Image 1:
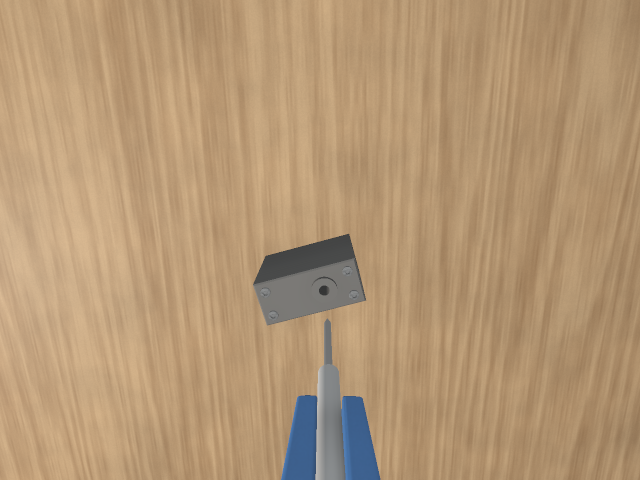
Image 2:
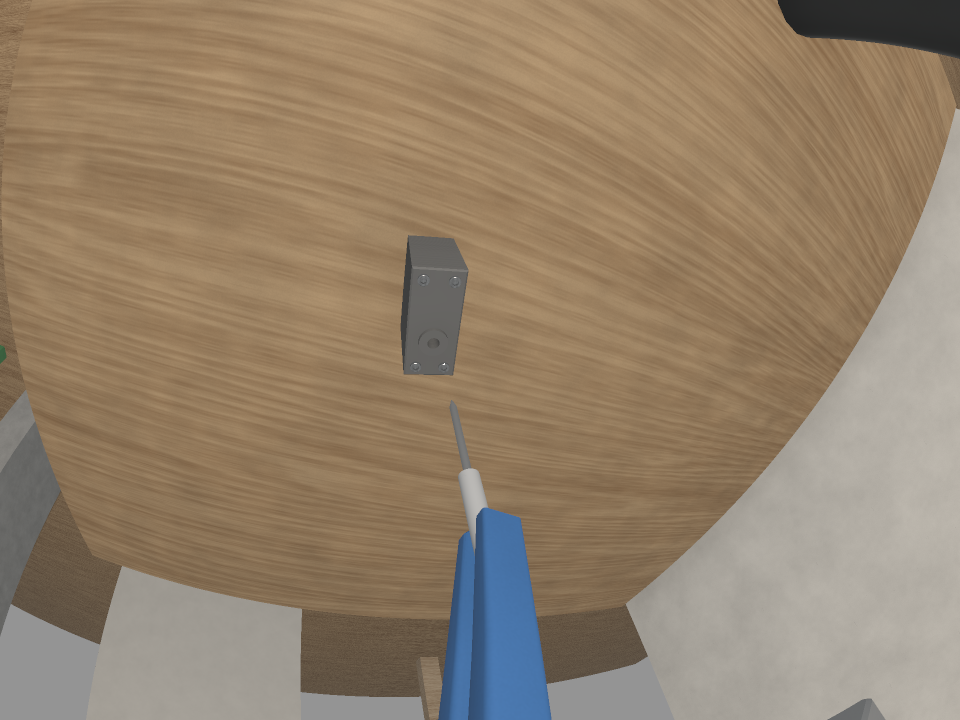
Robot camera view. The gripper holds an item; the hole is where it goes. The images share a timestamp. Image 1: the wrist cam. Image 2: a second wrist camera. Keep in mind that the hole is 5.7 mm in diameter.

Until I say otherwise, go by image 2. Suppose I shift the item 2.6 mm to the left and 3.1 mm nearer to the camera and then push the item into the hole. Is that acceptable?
Yes. It's already straight, so go ahead.
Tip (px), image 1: [327, 318]
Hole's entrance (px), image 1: [324, 290]
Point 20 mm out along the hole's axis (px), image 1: [324, 307]
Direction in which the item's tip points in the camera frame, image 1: [0.01, -0.26, 0.96]
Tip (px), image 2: [451, 400]
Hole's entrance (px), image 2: [433, 343]
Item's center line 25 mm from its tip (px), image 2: [461, 444]
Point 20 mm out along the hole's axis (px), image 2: [438, 367]
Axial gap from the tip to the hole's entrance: 39.6 mm
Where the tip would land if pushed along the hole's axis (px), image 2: [440, 347]
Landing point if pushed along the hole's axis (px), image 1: [326, 283]
